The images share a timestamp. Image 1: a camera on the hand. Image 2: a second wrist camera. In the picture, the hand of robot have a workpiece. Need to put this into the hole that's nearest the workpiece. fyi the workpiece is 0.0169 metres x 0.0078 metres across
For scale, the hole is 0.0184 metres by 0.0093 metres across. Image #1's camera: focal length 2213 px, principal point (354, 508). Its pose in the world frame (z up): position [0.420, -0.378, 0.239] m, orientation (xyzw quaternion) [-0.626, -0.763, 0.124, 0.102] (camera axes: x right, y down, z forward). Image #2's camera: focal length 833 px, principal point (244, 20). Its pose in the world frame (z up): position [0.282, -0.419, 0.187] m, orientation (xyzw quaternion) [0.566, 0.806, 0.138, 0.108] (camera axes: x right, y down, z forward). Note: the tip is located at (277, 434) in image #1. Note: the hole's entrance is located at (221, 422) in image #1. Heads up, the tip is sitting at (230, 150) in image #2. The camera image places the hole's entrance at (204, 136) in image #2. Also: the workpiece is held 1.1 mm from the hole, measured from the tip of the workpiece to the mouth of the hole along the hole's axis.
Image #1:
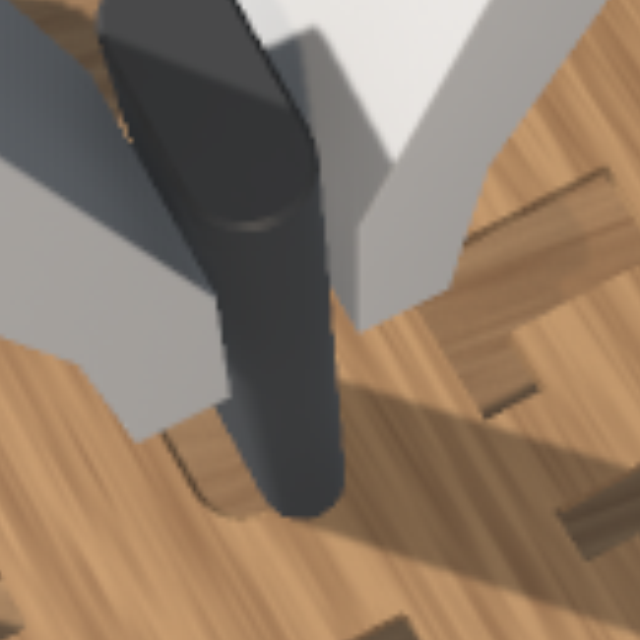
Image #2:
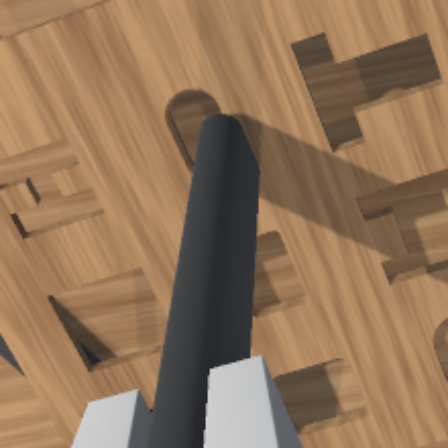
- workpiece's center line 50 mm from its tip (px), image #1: (242, 266)
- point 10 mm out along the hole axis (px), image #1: (214, 381)
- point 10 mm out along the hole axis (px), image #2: (200, 163)
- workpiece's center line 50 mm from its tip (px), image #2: (205, 381)
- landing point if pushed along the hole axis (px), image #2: (230, 147)
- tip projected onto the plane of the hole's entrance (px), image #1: (278, 438)

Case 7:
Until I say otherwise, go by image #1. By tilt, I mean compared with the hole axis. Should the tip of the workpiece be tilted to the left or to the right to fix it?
The tip should be tilted to the left.

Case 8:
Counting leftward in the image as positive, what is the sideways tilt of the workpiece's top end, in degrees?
2°

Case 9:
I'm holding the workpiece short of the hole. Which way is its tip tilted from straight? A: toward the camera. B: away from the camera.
B

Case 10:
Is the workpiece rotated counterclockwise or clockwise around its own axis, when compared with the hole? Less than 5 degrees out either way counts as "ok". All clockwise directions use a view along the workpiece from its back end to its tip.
ok

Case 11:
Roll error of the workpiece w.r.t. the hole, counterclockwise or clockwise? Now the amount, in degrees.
clockwise, 1 degree

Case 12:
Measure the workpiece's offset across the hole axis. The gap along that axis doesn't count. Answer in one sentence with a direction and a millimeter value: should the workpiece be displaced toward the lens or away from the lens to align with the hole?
It should be displaced 2 mm away from the lens.

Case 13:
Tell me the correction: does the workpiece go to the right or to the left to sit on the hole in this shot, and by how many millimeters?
To the left, 5 millimeters

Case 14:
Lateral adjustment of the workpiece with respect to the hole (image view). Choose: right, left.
Left

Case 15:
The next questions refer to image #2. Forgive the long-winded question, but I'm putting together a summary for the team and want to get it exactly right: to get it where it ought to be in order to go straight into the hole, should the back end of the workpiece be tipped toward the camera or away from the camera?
Toward

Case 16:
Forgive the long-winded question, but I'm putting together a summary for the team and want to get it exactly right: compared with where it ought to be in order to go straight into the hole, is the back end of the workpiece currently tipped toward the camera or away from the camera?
Away
